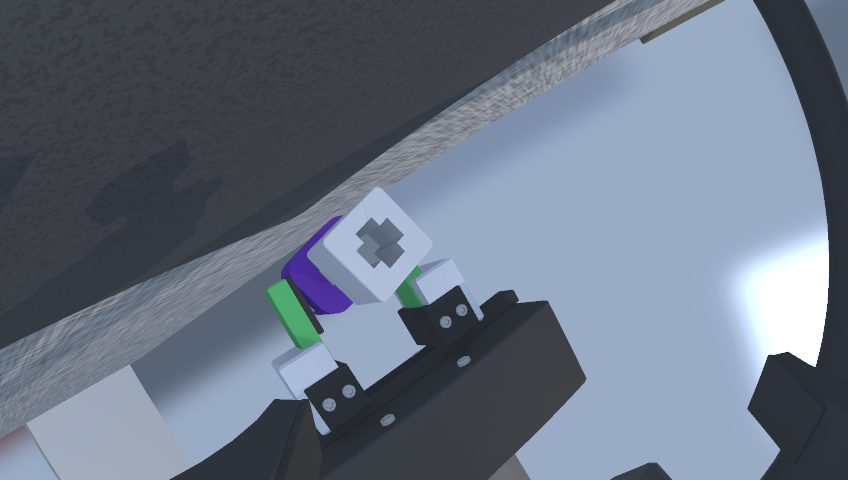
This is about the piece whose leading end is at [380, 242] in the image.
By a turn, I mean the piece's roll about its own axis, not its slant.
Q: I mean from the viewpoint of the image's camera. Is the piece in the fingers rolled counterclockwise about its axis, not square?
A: Yes
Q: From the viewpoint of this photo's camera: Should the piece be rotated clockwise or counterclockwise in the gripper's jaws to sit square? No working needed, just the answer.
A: Clockwise
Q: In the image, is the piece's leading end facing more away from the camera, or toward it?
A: Toward
